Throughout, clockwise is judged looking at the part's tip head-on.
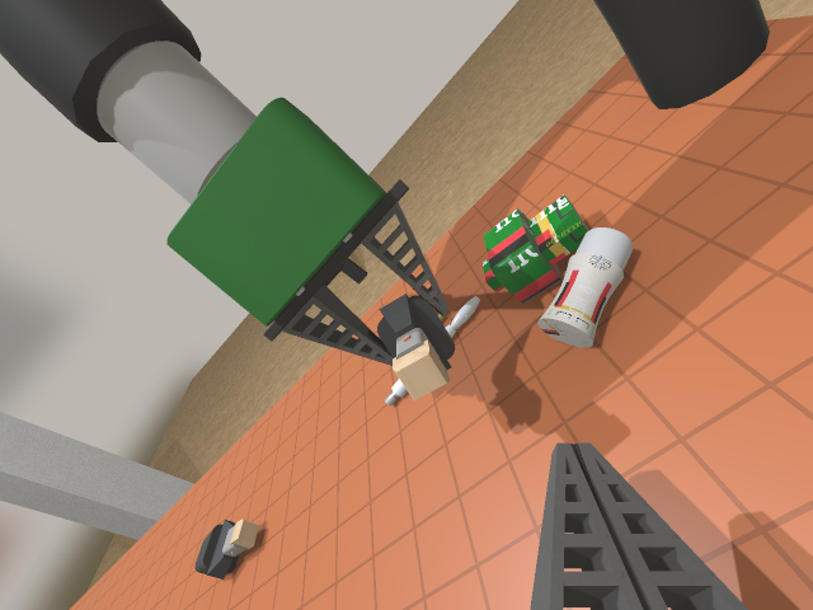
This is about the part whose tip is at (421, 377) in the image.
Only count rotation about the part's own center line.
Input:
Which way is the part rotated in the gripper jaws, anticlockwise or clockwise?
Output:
Clockwise
